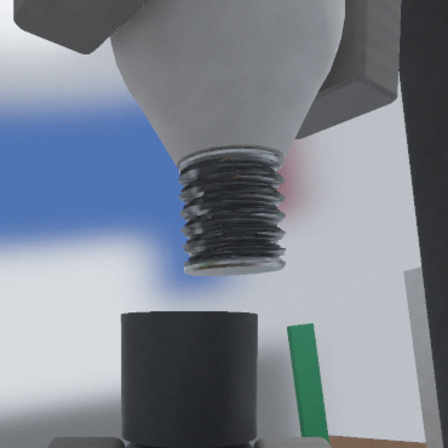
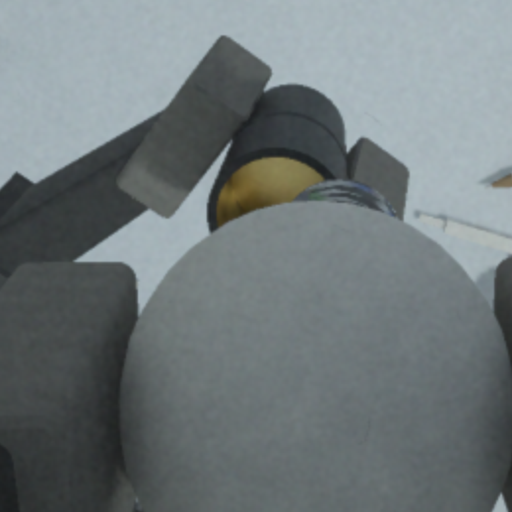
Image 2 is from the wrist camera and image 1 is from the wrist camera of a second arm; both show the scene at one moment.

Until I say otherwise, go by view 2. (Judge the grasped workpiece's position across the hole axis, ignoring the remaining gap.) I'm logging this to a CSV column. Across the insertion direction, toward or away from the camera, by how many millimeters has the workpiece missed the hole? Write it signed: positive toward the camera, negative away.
0.7
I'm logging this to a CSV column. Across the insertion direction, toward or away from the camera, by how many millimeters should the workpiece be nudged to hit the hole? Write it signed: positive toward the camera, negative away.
-0.7
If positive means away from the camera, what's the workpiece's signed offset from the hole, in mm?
-0.7 mm
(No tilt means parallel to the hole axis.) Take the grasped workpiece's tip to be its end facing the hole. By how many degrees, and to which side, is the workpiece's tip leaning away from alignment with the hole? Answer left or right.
3 degrees, right
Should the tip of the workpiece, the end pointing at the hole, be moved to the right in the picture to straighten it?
No
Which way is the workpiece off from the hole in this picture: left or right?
right
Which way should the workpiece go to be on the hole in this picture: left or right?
left
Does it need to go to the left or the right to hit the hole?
left
